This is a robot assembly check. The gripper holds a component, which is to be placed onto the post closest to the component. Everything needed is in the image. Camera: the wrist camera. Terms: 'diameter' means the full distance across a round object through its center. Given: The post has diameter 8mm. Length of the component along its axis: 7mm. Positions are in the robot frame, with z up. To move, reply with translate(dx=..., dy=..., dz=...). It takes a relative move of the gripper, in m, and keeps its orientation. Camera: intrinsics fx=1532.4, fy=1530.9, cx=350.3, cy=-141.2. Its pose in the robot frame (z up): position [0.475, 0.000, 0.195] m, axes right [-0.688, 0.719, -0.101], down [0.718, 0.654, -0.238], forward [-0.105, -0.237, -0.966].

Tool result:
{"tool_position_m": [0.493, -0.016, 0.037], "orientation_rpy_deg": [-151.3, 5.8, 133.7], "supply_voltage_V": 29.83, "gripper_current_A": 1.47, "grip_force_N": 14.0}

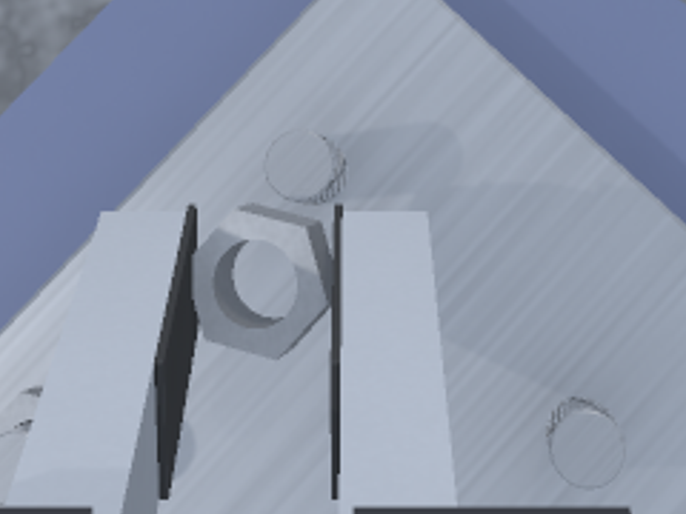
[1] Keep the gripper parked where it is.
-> translate(dx=0.000, dy=0.000, dz=0.000)
